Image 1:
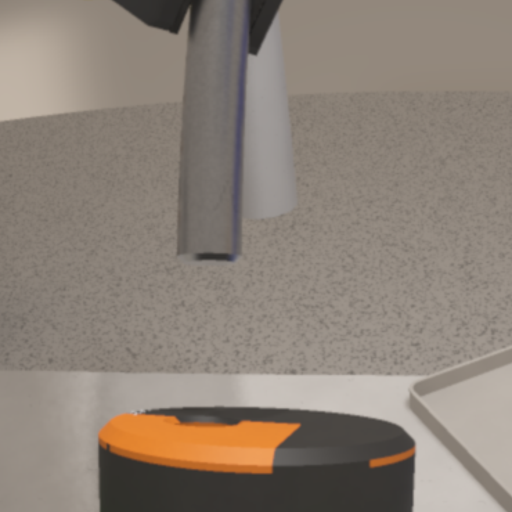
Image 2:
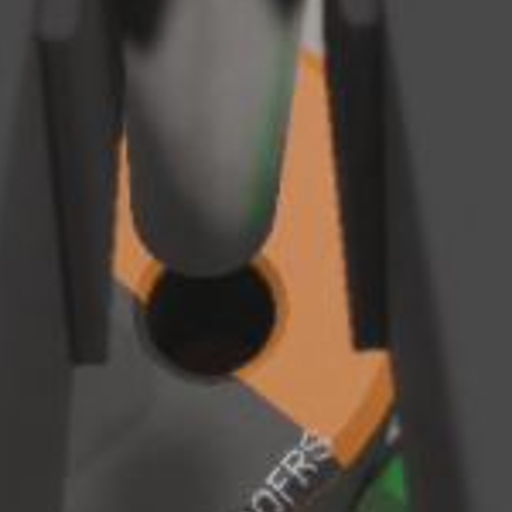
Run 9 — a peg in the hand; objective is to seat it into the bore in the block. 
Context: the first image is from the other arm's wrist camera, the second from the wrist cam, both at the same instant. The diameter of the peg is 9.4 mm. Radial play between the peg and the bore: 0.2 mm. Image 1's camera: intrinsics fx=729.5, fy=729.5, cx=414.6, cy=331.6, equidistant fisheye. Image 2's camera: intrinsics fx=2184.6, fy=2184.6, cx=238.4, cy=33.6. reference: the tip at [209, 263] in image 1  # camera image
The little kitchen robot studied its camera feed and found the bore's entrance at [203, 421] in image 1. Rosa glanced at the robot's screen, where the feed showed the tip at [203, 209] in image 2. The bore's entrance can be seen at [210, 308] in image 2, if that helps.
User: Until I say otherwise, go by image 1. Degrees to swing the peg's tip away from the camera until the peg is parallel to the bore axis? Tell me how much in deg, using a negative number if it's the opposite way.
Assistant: +1
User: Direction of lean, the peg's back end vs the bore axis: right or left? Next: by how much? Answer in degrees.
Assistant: 3° left
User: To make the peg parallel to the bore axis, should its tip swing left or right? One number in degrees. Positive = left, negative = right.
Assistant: +3
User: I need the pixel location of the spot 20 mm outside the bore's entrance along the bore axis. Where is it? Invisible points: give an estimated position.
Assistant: [207, 280]
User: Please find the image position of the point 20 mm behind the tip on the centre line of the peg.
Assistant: [213, 127]
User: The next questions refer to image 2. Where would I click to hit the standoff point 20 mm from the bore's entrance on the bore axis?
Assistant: [204, 222]
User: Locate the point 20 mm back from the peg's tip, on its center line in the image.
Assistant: [207, 108]
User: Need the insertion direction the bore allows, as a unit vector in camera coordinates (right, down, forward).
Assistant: [0.01, 0.40, 0.92]
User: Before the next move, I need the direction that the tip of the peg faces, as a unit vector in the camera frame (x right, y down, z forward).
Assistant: [-0.03, 0.36, 0.93]
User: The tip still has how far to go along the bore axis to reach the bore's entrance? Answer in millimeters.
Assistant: 22.4 mm
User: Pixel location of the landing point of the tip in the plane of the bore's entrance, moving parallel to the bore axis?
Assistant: [209, 307]
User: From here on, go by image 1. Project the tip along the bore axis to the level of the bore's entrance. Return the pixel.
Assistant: [203, 421]
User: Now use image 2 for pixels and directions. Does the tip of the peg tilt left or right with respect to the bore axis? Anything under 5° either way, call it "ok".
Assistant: ok
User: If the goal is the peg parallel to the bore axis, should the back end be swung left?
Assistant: Yes
